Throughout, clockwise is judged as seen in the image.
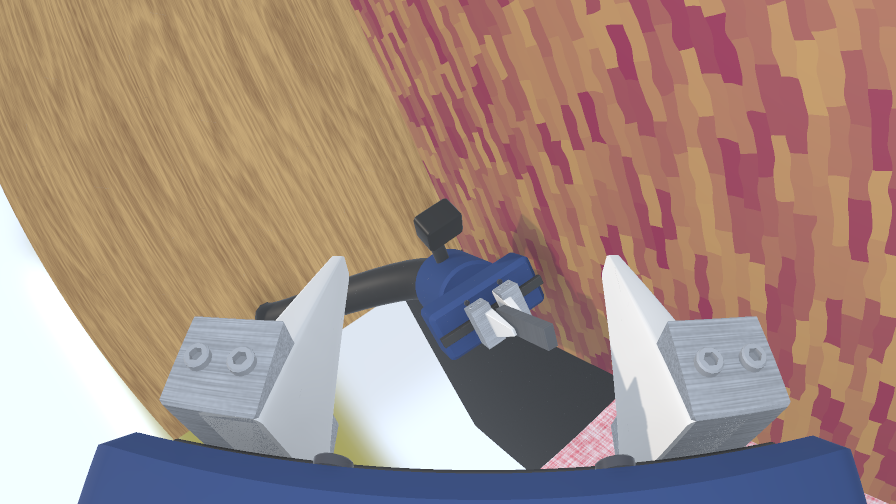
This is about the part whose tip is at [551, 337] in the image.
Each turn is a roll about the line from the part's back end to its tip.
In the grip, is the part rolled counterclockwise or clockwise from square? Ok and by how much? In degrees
clockwise, 10°
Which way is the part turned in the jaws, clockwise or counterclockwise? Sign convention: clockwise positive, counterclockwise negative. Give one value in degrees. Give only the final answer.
+10
